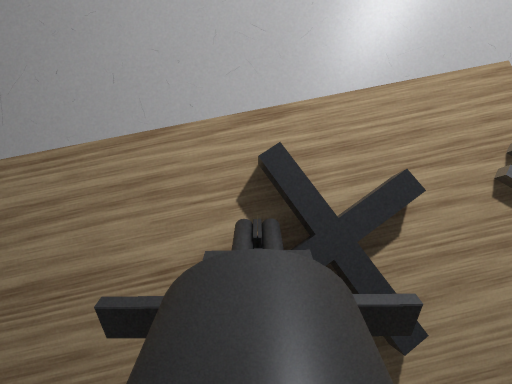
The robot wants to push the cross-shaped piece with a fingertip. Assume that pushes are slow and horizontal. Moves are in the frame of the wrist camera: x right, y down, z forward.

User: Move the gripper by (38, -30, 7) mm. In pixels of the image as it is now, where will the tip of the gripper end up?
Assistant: (314, 185)

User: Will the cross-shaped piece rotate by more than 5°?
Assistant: Yes
